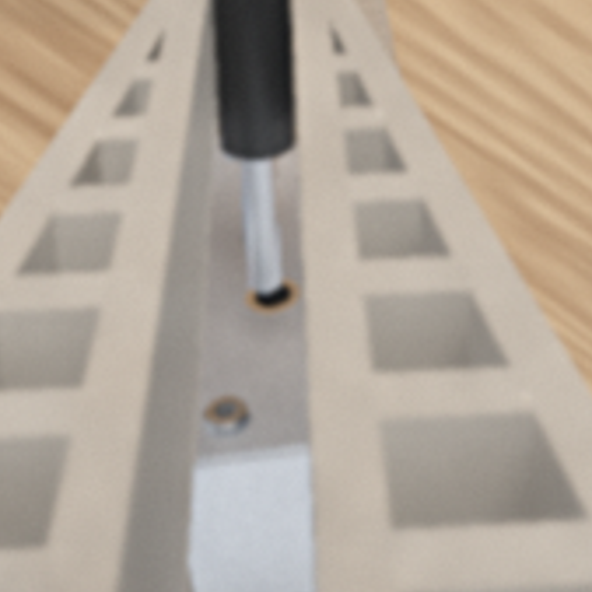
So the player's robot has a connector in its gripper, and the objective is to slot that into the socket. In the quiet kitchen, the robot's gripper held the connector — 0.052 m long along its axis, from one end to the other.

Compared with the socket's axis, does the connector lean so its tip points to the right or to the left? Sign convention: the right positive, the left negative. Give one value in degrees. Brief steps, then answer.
Tip at (263, 284)
30 mm back along its center line: (253, 39)
If it were straight, that would be at (227, 40)
The difference has a component of 26.4 px to the right
At about 9.36 px/mm, that's 26.4 / 9.36 = 2.8 mm
Its back end leans asin(2.8 / 30) = 5° that way, so its tip points to the left
Answer: -5
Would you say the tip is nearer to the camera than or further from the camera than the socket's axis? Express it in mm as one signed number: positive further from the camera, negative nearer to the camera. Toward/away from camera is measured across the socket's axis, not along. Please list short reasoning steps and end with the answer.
Tip at (263, 284), socket at (273, 295)
Gap along the axis ≈ 8.8 mm
Pushed straight in, it lands at (273, 352)
Its miss has a component of 55.4 px nearer to the camera
Scale that way ≈ 5.34 px/mm
Offset = 55.4 / 5.34 = 10.4 mm
Answer: -10.4
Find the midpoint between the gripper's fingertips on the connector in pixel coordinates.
(254, 29)
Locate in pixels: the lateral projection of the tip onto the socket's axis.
(263, 232)
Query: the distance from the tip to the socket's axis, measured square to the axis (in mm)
10.4
